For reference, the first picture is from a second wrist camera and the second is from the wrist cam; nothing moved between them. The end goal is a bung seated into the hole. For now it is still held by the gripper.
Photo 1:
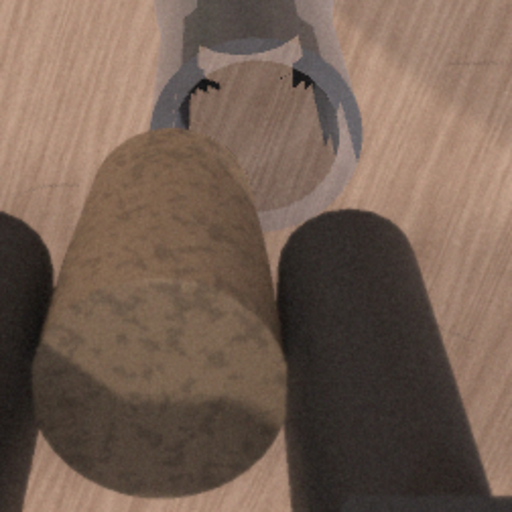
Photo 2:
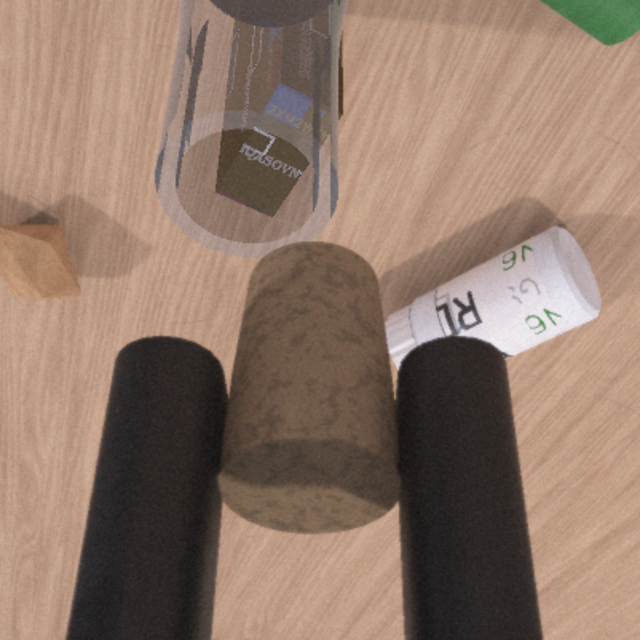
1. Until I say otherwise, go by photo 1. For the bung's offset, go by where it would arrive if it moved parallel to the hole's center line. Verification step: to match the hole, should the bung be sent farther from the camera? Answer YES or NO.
YES
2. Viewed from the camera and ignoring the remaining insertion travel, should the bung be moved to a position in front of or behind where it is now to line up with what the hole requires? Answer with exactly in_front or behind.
behind
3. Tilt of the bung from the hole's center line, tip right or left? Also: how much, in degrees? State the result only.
0°
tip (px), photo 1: [171, 202]
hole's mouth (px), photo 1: [256, 137]
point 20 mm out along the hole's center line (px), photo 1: [264, 227]
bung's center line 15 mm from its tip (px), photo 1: [166, 286]
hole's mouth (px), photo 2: [247, 189]
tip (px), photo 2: [314, 290]
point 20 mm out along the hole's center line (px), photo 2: [238, 299]
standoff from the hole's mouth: 17.2 mm
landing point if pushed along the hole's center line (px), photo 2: [315, 197]
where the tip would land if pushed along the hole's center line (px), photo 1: [176, 128]
